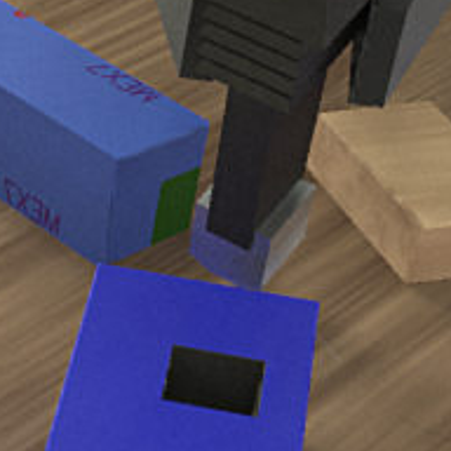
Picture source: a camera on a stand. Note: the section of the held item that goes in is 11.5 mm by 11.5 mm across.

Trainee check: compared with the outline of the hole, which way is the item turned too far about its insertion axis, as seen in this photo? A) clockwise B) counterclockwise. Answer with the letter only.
A

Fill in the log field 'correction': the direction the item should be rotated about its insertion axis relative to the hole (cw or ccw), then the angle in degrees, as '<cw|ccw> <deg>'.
ccw 24

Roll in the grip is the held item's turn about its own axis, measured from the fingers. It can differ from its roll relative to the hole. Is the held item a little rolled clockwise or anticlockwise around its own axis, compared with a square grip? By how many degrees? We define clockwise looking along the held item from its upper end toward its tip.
clockwise, 23°

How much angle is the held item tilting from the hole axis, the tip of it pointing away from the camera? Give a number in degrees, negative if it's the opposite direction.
16

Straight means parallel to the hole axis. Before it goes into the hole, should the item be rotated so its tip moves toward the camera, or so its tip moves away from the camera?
It should be rotated so its tip moves toward the camera.

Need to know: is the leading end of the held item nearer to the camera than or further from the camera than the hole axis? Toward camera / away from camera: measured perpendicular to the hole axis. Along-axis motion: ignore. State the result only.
further

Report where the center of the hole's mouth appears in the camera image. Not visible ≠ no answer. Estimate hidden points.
[214, 380]

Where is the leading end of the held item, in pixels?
[242, 266]

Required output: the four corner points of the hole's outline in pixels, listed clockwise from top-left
[173, 344], [265, 361], [257, 417], [162, 399]

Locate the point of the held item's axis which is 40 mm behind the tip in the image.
[282, 56]

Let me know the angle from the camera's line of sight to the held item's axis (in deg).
40°

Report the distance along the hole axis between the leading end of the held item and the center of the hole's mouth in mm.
11.1 mm

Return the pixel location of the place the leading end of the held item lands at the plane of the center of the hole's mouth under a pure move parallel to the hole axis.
[228, 329]
